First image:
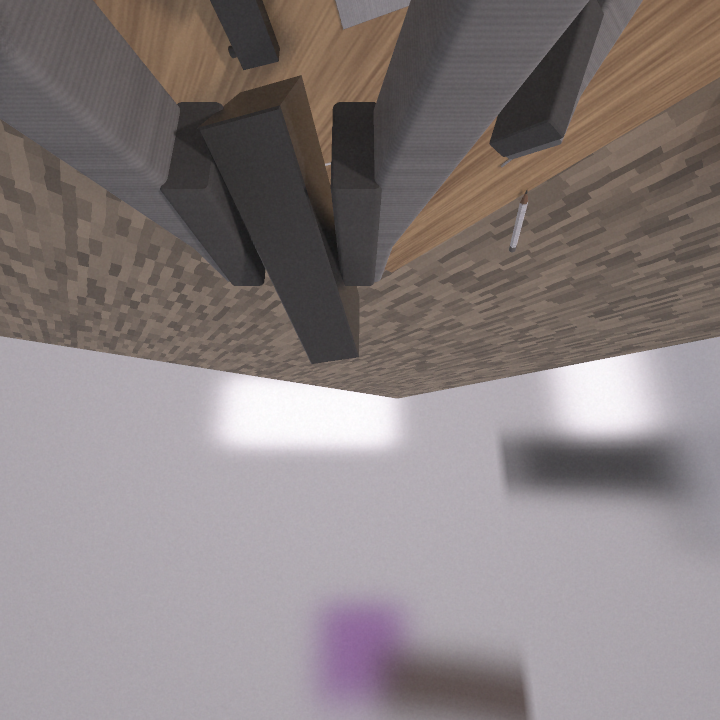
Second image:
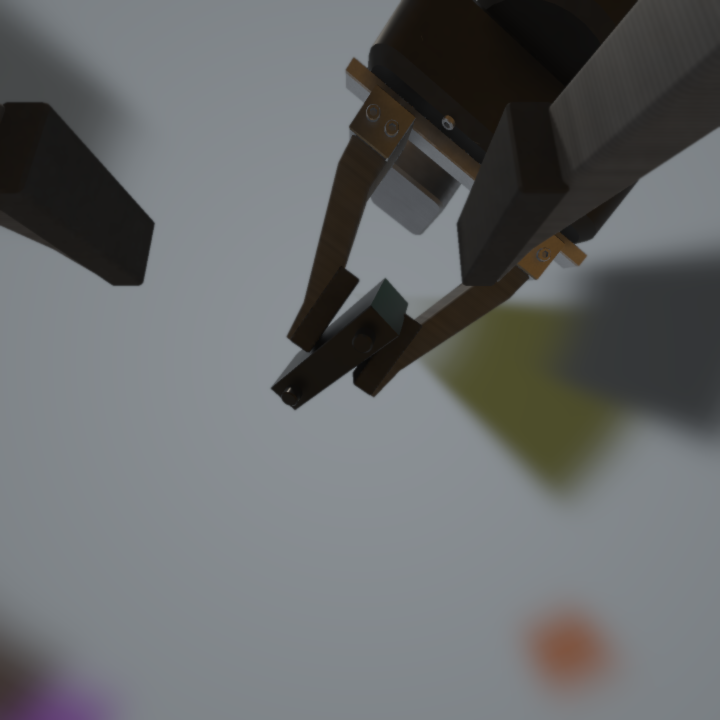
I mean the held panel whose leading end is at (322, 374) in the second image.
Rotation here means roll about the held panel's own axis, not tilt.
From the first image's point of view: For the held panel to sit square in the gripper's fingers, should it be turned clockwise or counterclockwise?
clockwise
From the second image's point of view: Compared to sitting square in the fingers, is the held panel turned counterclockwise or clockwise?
clockwise
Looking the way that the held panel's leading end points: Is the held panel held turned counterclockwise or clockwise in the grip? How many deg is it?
counterclockwise, 12°
